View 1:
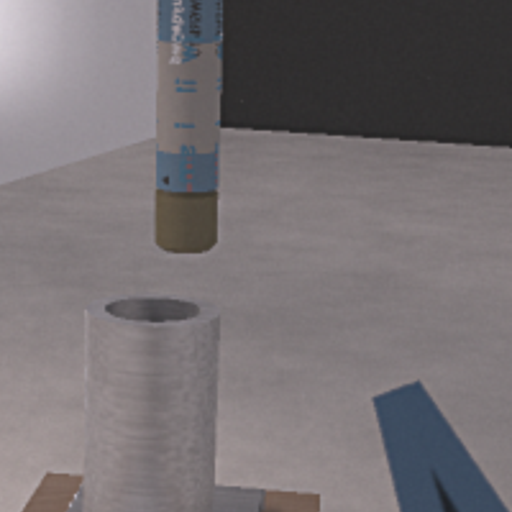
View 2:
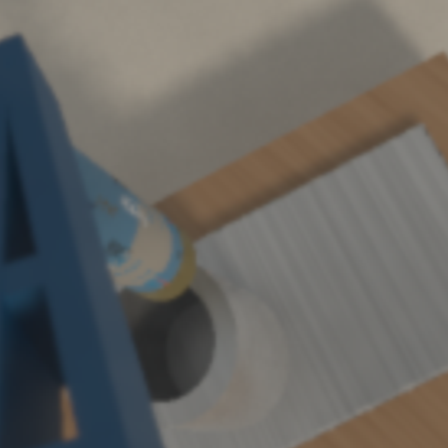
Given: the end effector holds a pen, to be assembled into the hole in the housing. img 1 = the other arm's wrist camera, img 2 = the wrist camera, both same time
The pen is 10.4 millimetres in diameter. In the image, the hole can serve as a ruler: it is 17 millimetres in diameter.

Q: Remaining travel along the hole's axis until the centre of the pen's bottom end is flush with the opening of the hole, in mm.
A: 13 mm
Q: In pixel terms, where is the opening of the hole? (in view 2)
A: [157, 337]
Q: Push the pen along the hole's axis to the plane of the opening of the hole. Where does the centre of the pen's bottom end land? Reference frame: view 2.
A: [183, 272]
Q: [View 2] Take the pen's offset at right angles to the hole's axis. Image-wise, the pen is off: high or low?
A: High
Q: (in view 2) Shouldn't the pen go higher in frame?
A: No
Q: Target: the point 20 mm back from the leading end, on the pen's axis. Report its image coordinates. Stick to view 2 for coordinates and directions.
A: [125, 239]
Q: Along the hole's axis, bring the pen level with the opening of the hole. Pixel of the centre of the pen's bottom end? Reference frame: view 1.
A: [183, 322]
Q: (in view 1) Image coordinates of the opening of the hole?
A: [153, 309]
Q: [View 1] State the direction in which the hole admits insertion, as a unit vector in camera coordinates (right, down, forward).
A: [-0.02, 0.98, 0.19]
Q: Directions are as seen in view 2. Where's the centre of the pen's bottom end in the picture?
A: [161, 261]
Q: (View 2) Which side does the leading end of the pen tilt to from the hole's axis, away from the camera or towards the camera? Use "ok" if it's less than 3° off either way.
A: ok
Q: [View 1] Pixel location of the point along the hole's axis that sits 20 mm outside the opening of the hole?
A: [156, 196]
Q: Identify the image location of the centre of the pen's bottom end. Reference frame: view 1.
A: [185, 247]
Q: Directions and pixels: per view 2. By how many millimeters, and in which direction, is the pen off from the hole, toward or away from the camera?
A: 1 mm toward the camera
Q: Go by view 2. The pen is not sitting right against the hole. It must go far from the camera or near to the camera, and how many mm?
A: Far from the camera, by 1 mm.
